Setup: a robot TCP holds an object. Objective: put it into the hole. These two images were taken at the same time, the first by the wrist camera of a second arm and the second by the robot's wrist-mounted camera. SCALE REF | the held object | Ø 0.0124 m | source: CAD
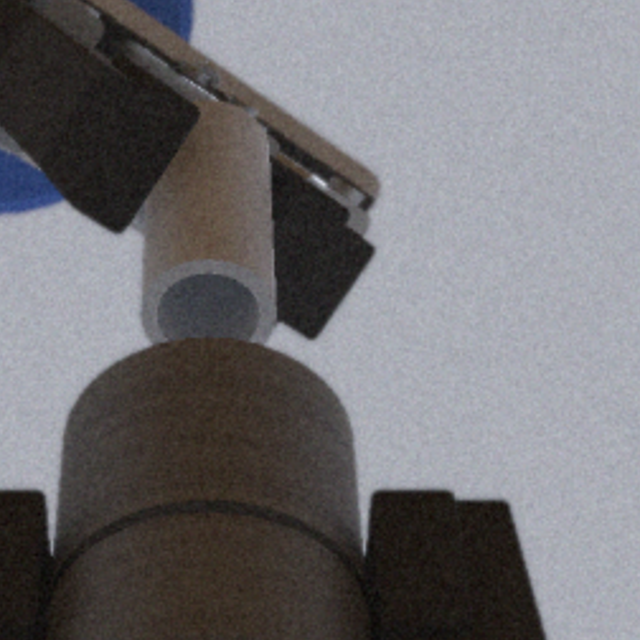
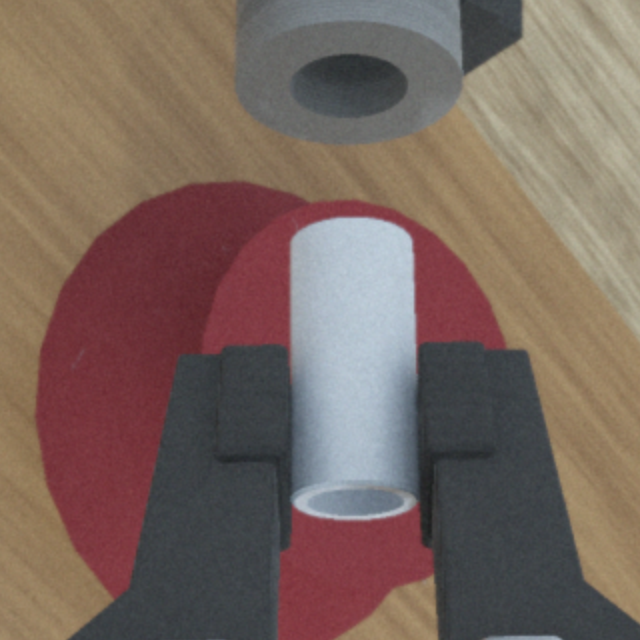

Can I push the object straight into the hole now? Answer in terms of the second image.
Yes. It's lined up and straight, so slide it straight in.
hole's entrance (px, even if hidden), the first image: [208, 452]
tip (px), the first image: [208, 315]
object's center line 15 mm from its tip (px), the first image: [208, 220]
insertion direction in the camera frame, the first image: [0.00, 0.68, -0.73]
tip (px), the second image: [351, 245]
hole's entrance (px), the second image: [348, 87]
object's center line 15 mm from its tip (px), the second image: [353, 382]
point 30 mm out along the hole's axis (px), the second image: [353, 347]
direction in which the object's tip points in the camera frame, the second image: [-0.02, -0.93, 0.37]
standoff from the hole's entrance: 18.8 mm
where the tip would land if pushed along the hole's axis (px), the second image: [348, 87]
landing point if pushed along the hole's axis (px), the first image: [208, 452]
